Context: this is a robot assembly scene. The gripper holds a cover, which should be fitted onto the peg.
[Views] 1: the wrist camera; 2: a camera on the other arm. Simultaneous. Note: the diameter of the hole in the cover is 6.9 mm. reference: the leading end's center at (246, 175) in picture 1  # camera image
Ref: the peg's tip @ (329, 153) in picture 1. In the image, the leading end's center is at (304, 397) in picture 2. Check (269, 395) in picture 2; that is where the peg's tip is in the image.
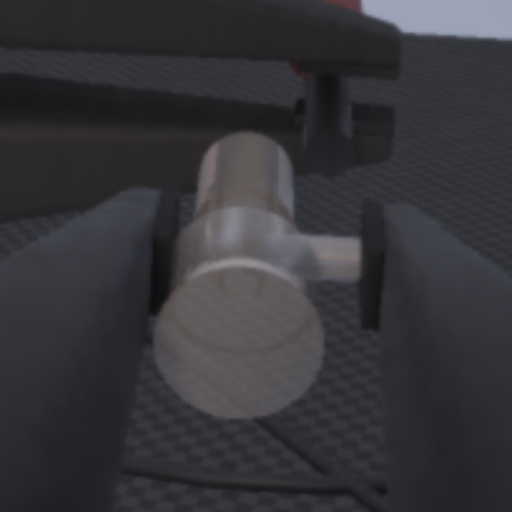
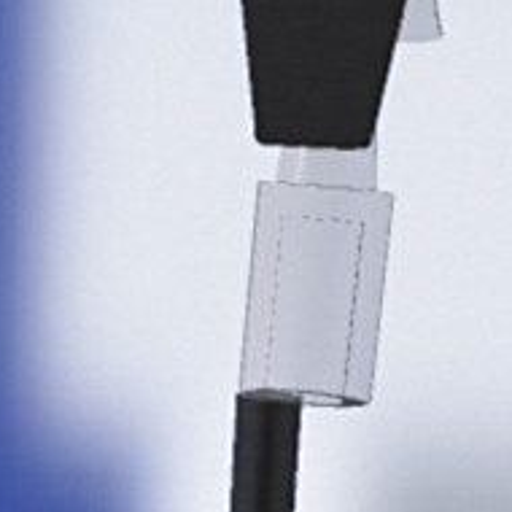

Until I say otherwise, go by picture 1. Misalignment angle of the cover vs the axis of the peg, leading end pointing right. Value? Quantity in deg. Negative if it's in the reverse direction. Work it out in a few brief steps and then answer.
Leading end at (246, 175)
30 mm back along its center line: (241, 279)
If it were straight, that would be at (235, 270)
The difference has a component of 6.6 px right
At about 9.45 px/mm, that's 6.6 / 9.45 = 0.7 mm
Its back end leans asin(0.7 / 30) = 1° that way, so its leading end points left
Answer: -1
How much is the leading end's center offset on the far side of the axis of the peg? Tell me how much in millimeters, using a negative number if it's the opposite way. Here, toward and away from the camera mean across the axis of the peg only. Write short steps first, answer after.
Picture 1: leading end at (246, 175), peg at (329, 153)
Picture 2: leading end at (304, 397), peg at (269, 395)
Let g be the gap along the axis, d the offset away from picture 1's camera, and s the offset to the right in picture 1
s ≈ -10.3 mm
In picture 1 it looks 2.2 mm out along the axis: 0.32 g + 0.94 d + 0.08 s = 2.2
In picture 2 it looks 0.0 mm out along the axis: 0.99 g + 0.14 s = 0.0
Solving: g = 1.5 mm, d = 2.7 mm
Answer: 2.7
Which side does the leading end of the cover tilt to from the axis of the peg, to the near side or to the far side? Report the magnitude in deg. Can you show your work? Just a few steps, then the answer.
If it were straight, the cover would be seen about 20° from end-on
It's seen about 21° from end-on
Its back end leans 21 - 20 = 1° to the far side, so its leading end points to the near side
Answer: near side, 1°
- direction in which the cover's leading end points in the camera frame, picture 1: [0.03, -0.37, 0.93]
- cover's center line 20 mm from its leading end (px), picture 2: (329, 157)
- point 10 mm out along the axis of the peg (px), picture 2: (276, 286)
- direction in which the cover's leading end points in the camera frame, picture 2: [-0.09, 0.96, 0.25]
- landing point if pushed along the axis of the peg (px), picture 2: (303, 414)
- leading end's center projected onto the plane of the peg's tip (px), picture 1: (246, 171)
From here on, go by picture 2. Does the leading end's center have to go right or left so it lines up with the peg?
left
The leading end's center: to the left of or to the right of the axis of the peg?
right
